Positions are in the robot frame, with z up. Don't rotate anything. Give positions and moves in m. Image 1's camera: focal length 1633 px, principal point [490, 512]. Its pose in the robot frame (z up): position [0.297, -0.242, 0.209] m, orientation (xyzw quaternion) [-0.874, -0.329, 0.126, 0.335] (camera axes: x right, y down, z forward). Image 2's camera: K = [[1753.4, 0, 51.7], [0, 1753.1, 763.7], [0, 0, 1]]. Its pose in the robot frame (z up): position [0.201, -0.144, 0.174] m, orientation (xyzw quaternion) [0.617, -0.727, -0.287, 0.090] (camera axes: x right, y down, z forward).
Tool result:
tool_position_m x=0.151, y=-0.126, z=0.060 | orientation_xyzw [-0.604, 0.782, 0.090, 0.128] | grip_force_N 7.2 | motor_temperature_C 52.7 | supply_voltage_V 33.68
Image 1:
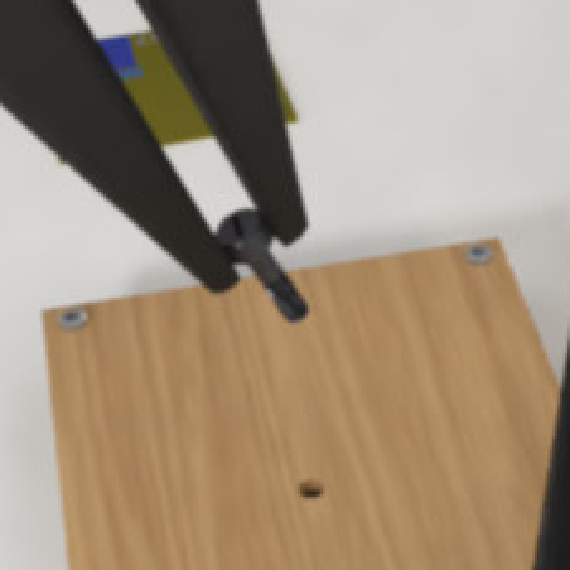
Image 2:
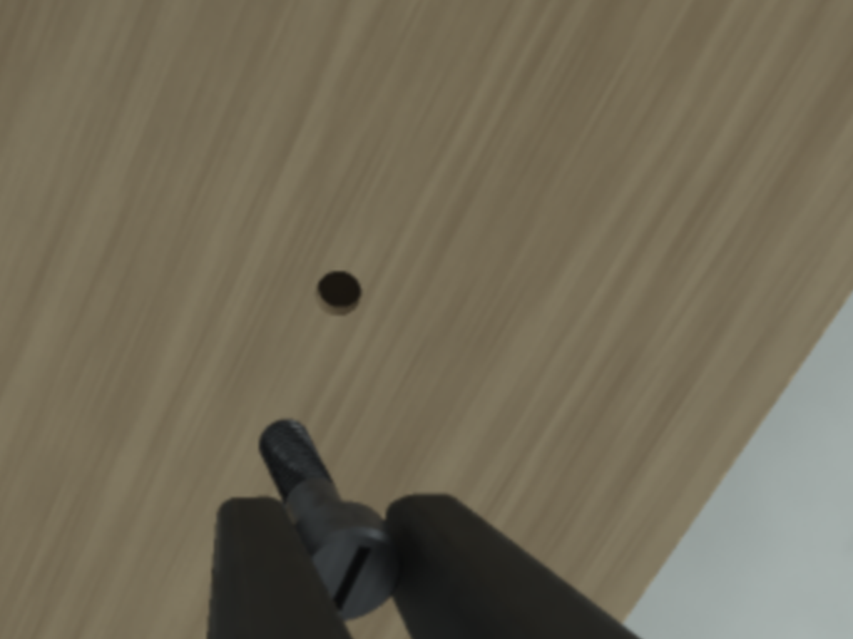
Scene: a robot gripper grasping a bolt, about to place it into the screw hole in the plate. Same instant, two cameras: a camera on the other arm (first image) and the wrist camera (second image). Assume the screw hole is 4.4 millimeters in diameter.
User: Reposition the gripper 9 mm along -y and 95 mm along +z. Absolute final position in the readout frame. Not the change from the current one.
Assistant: x=0.151, y=-0.135, z=0.155
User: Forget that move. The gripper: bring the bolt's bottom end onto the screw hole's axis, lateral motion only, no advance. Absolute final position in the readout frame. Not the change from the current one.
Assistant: x=0.150, y=-0.127, z=0.060
